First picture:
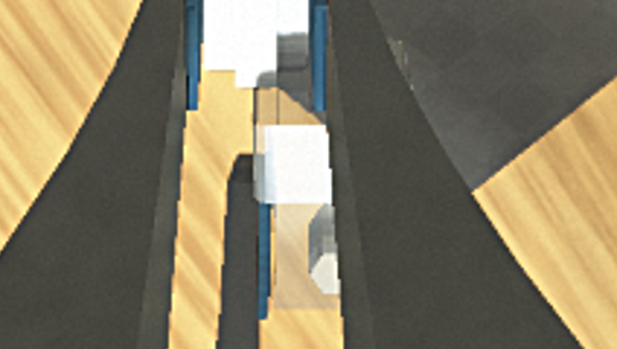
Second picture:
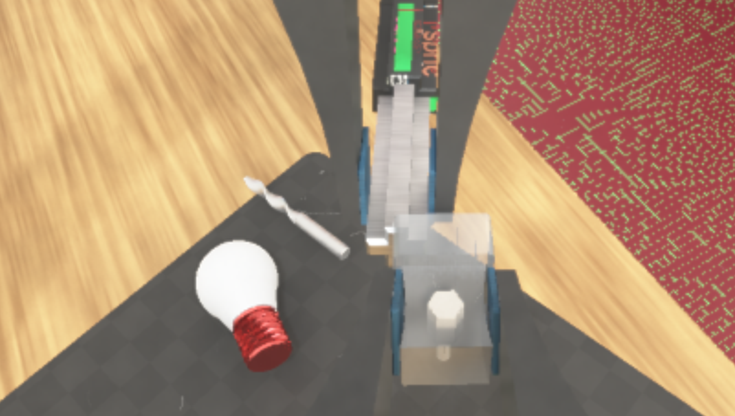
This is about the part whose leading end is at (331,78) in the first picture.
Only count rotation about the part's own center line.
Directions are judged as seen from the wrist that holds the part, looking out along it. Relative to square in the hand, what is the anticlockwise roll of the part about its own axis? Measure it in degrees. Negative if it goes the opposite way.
-1
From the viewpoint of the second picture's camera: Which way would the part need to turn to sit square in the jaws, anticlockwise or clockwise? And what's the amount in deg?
1° anticlockwise
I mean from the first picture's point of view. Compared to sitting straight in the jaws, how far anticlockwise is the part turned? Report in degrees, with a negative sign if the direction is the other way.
1
